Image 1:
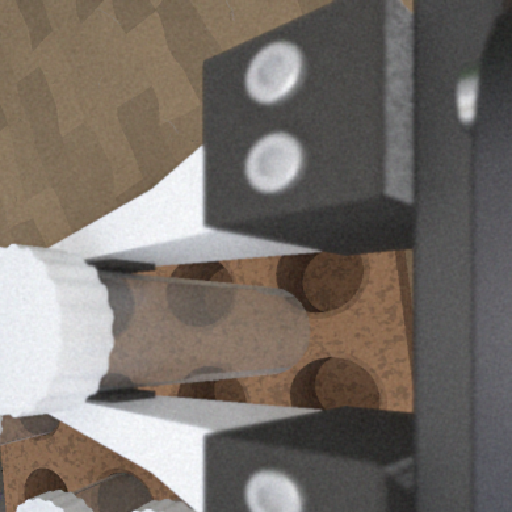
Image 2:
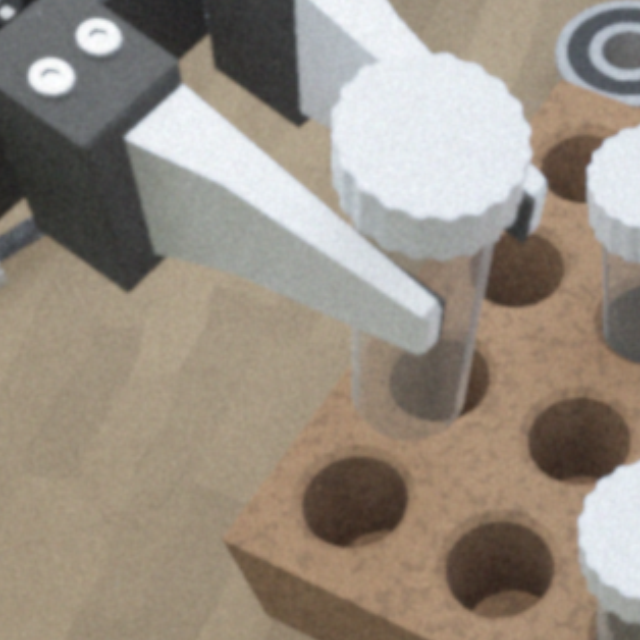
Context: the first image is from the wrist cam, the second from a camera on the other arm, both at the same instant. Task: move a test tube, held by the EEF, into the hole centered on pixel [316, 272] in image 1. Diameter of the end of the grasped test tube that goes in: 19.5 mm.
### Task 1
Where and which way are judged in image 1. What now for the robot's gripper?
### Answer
Swing the test tube's tail end 14° to the right, pivoting on its leading end. Shift the test tube 5.6 mm to the right and 14.4 mm toward the top of the picture. Then push it straight in.
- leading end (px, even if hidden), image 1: (268, 330)
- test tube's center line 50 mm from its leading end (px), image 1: (110, 330)
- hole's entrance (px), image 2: (353, 497)
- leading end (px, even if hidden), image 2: (408, 392)
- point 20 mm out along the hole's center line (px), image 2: (331, 438)
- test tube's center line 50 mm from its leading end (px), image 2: (423, 229)
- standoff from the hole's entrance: 20.9 mm
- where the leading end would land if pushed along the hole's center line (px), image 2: (424, 456)
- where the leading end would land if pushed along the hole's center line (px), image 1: (292, 330)
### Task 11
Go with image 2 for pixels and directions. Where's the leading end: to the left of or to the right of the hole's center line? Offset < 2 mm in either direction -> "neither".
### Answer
right
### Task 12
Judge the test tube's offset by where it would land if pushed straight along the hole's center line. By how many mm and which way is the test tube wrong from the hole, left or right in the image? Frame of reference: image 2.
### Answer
14.8 mm right
